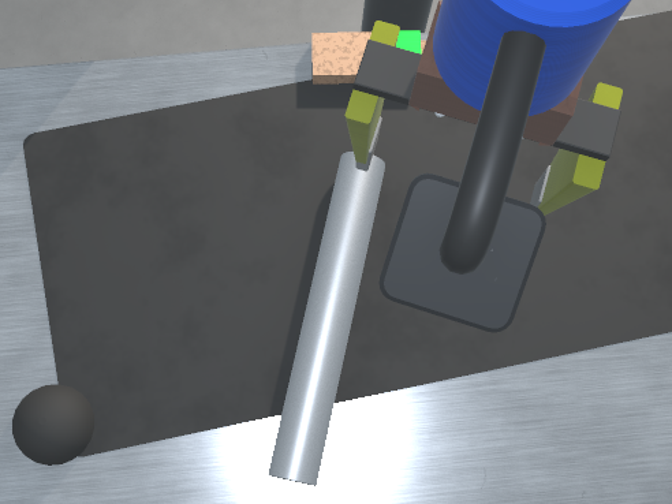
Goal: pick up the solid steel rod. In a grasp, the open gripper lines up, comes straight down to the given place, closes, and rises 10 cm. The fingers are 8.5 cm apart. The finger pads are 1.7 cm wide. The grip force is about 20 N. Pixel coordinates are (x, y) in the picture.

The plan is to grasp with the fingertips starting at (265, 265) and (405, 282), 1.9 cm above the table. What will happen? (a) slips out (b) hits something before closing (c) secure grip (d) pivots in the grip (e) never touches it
a
